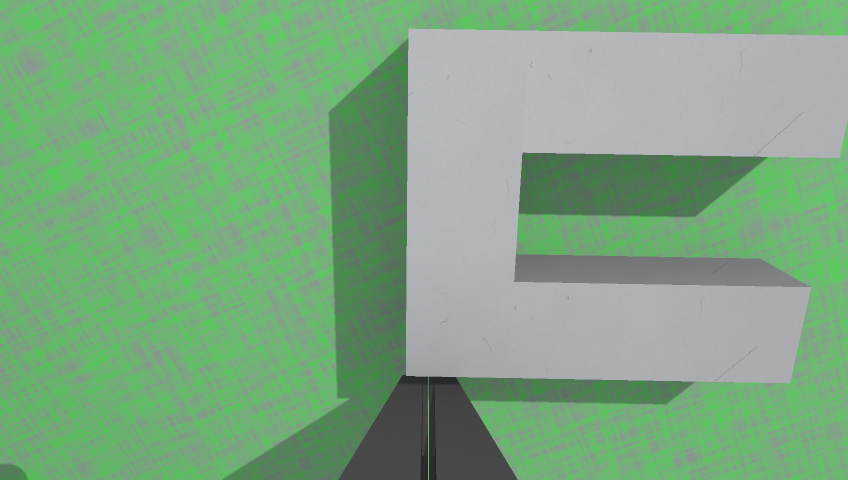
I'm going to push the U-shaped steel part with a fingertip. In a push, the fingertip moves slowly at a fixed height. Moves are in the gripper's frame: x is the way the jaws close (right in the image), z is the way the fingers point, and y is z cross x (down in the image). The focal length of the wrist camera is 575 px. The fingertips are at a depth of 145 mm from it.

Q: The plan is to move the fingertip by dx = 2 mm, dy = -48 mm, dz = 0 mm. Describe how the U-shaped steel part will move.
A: It slides, and turns clockwise by about 30° (seen from above).
